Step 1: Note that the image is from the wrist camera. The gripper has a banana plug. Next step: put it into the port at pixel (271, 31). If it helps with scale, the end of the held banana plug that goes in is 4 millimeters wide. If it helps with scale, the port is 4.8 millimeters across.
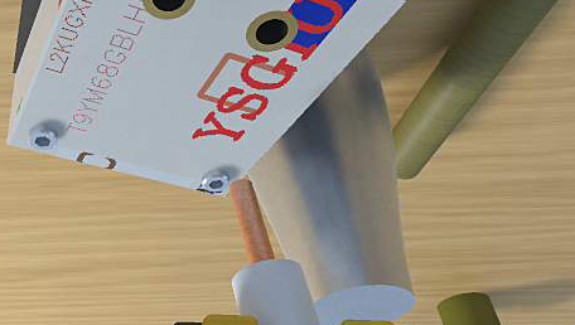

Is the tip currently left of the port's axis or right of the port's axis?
left
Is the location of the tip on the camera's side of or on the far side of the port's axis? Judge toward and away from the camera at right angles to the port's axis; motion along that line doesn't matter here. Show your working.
Tip at (239, 183), port at (271, 31)
Gap along the axis ≈ 10.8 mm
Pushed straight in, it lands at (231, 136)
Its miss has a component of 91.5 px away from the camera
Scale that way ≈ 4.27 px/mm
Offset = 91.5 / 4.27 = 21.4 mm
Final answer: far side
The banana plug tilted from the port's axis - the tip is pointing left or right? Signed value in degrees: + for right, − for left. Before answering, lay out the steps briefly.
Tip at (239, 183)
20 mm back along its center line: (270, 288)
If it were straight, that would be at (257, 289)
The difference has a component of 12.1 px right
At about 6.82 px/mm, that's 12.1 / 6.82 = 1.8 mm
Its rear end leans asin(1.8 / 20) = 5° that way, so its tip points left
Final answer: -5
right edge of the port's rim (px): (288, 27)
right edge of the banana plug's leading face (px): (247, 181)
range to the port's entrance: 9.7 cm
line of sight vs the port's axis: 41°
